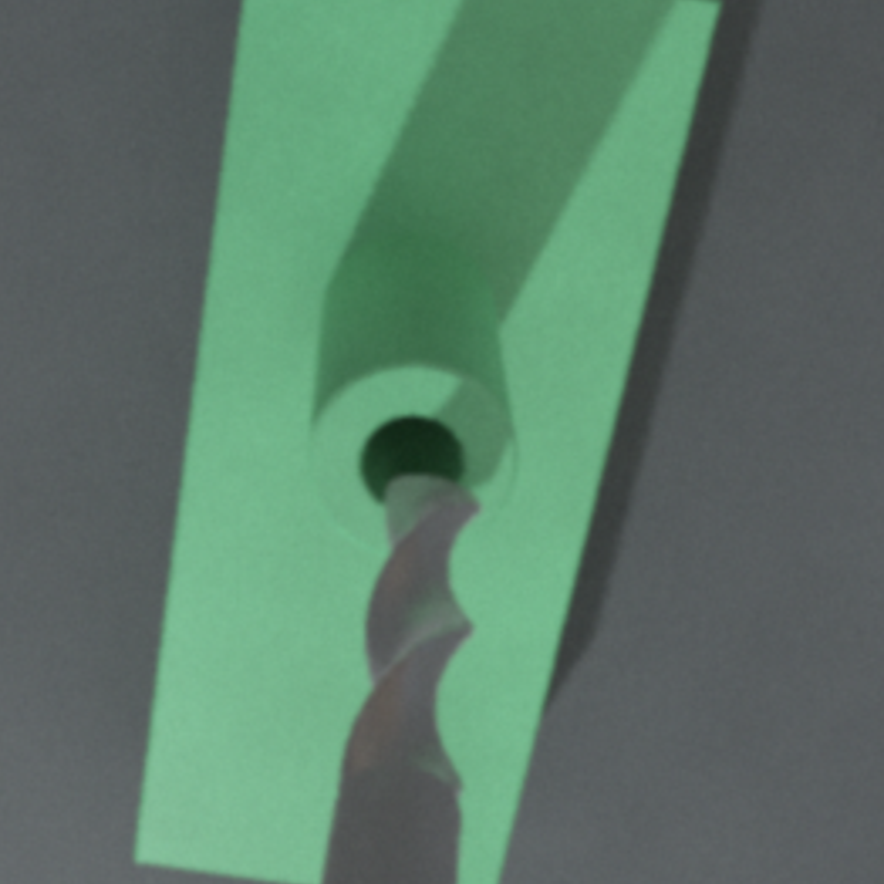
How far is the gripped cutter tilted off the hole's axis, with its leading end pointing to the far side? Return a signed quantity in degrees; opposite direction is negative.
-1.6
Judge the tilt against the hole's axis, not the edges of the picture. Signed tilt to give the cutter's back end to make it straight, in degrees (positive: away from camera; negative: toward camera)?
-1.6°
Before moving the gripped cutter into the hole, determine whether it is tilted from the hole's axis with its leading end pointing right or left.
right
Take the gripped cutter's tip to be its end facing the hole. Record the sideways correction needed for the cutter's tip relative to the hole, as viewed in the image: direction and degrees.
Left, 4.4°
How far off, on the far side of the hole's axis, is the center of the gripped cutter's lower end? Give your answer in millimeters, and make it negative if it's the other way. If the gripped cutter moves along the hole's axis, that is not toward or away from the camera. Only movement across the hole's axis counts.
2.3
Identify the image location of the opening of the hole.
[412, 464]
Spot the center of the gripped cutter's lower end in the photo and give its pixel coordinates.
[435, 497]
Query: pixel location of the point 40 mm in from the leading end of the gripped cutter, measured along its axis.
[401, 778]
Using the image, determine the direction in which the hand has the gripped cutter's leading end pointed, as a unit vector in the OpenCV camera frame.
[0.09, -0.54, 0.84]
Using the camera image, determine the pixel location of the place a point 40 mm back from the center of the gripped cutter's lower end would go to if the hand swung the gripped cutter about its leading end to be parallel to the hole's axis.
[450, 762]
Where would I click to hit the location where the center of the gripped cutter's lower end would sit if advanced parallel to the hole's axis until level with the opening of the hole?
[434, 490]
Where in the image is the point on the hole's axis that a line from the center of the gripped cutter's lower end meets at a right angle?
[412, 471]
